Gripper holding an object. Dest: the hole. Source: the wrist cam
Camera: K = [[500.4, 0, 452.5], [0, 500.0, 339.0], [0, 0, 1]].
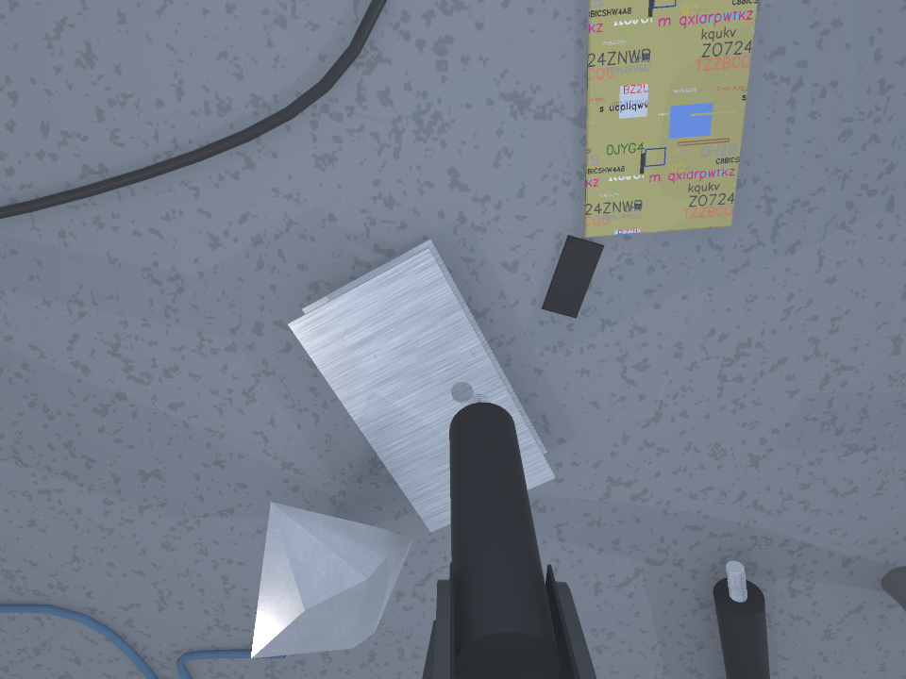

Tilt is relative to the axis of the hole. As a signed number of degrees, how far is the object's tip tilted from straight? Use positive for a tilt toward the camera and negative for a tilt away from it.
+2°

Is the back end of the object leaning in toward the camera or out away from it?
away

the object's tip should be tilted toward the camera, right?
no

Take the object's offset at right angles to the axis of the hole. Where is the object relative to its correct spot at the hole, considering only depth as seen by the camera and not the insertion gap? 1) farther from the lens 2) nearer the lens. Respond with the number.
2

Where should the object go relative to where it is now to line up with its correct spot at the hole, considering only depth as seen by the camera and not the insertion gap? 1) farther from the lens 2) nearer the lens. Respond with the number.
1

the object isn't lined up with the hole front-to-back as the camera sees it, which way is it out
forward, toward the camera

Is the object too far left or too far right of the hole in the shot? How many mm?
Right, 6.3 mm

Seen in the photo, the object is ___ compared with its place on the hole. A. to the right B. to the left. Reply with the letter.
A

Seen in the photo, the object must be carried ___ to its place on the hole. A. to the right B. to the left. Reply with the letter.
B
